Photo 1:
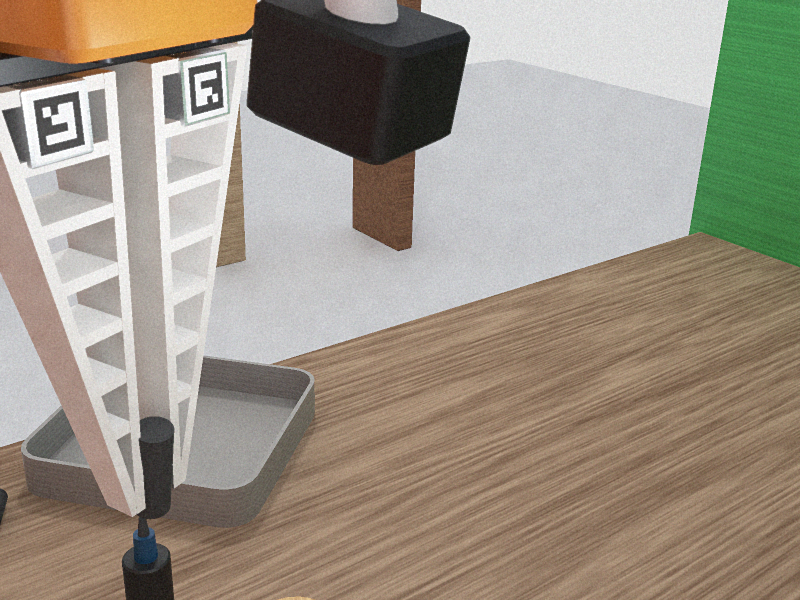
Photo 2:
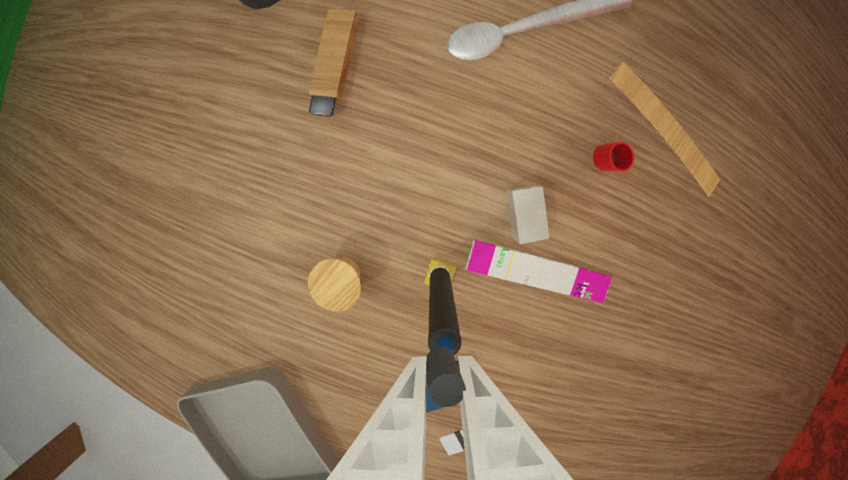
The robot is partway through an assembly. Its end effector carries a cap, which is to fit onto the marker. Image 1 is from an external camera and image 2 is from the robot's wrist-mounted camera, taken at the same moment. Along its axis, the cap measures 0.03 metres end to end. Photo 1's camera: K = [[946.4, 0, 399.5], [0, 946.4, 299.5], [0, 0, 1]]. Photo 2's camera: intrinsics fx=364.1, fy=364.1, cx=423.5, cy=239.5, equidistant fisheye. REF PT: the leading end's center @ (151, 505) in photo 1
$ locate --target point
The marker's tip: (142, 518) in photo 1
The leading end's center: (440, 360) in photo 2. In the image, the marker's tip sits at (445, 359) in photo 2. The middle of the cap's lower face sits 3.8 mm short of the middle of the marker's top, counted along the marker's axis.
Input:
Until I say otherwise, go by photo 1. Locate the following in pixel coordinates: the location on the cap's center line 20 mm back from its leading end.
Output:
(153, 456)

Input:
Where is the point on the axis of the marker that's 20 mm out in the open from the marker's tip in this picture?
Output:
(136, 461)

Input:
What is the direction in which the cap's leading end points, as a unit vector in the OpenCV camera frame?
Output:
[-0.17, 0.82, 0.54]

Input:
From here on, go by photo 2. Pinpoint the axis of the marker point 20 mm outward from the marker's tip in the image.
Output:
(447, 387)

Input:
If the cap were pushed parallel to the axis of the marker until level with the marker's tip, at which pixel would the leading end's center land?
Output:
(439, 355)

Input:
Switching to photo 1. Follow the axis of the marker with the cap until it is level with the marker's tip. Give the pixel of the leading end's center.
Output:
(152, 516)

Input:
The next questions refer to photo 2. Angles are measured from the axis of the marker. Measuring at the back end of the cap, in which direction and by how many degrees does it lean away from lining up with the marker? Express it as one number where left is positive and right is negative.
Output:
-3.8°

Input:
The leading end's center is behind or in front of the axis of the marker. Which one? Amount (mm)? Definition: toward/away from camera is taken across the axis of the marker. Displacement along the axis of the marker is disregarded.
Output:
2.0 mm in front

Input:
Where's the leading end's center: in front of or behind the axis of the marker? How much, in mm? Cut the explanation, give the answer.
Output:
2.0 mm in front

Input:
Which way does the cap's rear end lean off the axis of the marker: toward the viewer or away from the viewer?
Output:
Toward

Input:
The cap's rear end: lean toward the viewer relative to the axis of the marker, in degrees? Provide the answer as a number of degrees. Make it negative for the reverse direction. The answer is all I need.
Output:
11.1
